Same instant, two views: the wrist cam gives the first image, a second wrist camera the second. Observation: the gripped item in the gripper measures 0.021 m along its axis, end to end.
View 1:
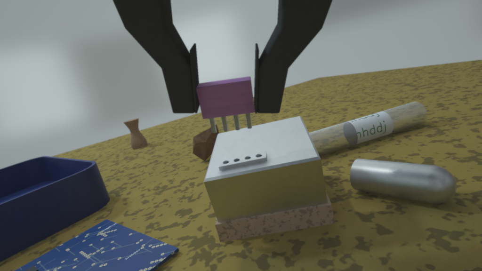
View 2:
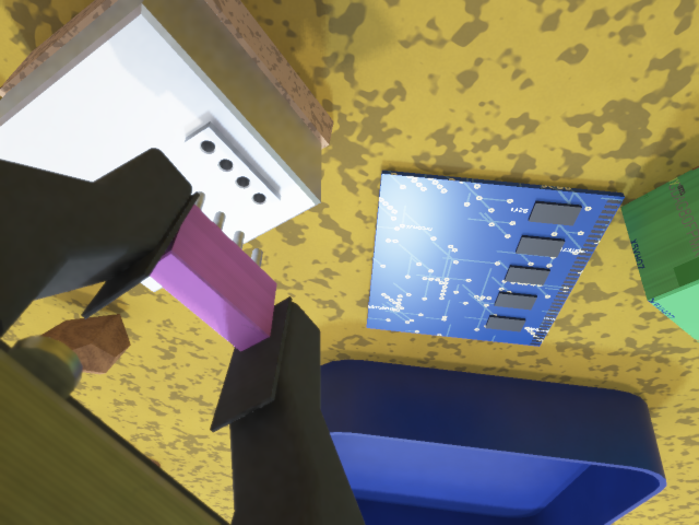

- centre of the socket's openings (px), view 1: (242, 158)
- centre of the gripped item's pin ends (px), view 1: (232, 129)
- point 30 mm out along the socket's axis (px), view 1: (224, 95)
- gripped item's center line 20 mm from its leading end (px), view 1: (224, 84)
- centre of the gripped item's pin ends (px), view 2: (230, 225)
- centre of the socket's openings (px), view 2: (234, 174)
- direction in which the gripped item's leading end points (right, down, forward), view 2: [-0.02, -0.62, 0.79]
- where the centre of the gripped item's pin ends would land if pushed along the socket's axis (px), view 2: (239, 175)
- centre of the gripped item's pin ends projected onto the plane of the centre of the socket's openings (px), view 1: (240, 159)
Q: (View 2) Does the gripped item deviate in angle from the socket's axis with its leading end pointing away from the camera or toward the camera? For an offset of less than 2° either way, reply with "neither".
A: away
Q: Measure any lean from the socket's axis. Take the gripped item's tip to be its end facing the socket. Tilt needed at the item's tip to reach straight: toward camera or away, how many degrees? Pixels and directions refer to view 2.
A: Toward, 6.3°
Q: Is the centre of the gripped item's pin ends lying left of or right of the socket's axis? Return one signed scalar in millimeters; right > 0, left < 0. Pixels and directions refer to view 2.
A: 0.9
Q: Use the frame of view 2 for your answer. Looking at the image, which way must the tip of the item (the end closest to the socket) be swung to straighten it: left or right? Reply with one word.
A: left
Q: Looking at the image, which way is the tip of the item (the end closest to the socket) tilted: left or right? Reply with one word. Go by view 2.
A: right
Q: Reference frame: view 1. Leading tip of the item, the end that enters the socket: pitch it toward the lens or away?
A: Toward the lens
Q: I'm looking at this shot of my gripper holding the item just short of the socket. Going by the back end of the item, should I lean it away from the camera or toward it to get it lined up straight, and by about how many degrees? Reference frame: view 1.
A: Away from the camera, 4.0°
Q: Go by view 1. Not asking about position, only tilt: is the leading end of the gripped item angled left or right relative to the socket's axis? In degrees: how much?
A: left, 5.6°
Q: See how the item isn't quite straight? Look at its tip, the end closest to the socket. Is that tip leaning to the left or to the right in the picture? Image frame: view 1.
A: Left
